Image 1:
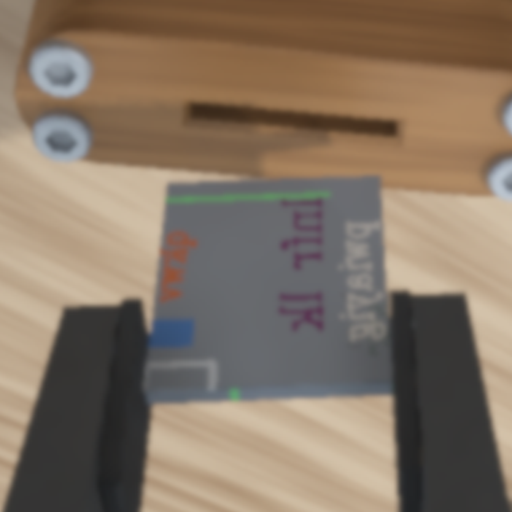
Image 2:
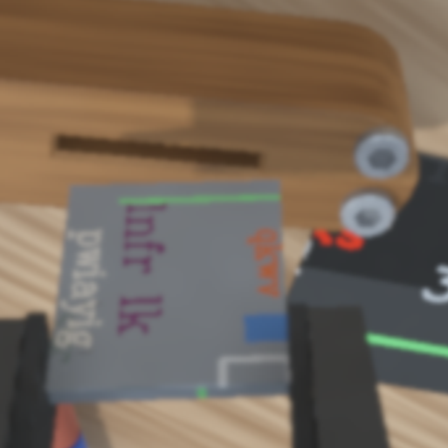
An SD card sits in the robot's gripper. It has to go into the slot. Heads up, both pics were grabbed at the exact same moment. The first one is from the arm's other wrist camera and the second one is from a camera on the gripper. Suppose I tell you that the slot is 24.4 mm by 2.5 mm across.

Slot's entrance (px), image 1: [295, 123]
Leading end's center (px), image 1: [274, 184]
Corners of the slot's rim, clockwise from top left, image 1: [189, 105], [400, 124], [397, 141], [188, 122]
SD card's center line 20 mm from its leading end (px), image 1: [271, 308]
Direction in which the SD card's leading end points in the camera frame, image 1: [-0.05, -0.69, 0.72]
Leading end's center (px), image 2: [175, 188]
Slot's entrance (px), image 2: [158, 155]
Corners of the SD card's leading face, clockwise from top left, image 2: [70, 184], [279, 178], [280, 192], [72, 198]
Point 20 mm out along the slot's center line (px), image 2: [153, 267]
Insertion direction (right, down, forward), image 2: [-0.05, -0.70, 0.72]
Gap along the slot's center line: 8.7 mm
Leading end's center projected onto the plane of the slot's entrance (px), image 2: [177, 142]
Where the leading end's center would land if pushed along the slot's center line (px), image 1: [276, 137]
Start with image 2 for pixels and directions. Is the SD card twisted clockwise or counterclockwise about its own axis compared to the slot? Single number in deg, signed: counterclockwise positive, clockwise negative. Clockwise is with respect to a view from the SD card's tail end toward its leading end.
9
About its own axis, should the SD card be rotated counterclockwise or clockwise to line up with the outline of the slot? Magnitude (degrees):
9 degrees clockwise
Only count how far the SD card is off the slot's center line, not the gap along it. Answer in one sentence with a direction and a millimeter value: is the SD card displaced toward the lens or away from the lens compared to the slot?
It is displaced 2.1 mm toward the lens.
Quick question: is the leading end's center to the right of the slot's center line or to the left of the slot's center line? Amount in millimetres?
2.1 mm right
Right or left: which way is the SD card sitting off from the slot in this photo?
right
